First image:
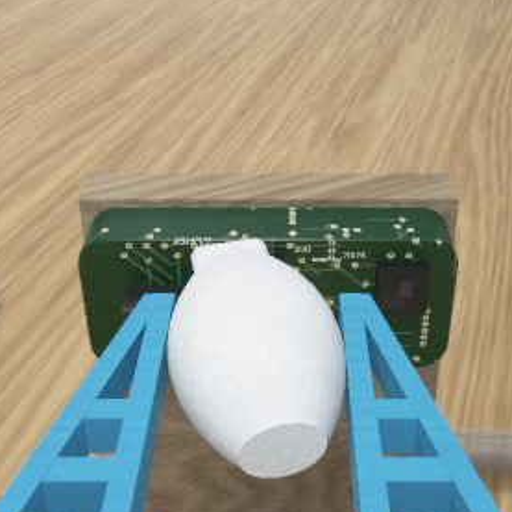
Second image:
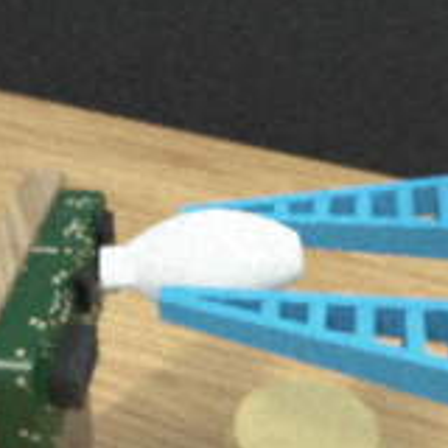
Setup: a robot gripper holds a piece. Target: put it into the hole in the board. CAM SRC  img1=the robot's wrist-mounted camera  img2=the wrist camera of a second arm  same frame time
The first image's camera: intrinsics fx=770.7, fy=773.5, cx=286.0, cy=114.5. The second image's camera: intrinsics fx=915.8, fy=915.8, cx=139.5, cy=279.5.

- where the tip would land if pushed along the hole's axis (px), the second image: (94, 268)
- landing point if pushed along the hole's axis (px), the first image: (229, 245)

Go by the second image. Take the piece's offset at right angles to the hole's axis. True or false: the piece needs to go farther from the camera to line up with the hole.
True

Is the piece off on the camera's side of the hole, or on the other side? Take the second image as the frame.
the camera's side

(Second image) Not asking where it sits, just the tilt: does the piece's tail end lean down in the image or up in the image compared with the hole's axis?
up

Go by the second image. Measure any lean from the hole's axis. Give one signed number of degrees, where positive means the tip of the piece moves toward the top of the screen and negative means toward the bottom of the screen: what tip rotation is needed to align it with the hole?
9
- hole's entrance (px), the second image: (90, 367)
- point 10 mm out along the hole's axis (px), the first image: (165, 367)
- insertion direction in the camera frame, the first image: [0.00, -0.45, 0.89]
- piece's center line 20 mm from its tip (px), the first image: (249, 325)
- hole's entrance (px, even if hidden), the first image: (172, 328)

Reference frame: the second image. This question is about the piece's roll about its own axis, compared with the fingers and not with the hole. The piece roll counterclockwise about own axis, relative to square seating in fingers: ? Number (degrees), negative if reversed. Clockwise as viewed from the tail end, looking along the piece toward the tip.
0
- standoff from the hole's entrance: 1.6 mm
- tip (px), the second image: (101, 269)
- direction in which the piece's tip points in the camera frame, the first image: [-0.23, -0.43, 0.87]
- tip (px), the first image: (228, 250)

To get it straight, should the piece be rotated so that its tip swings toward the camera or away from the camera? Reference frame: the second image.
Away from the camera

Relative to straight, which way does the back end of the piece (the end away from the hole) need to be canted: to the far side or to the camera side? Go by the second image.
Camera side
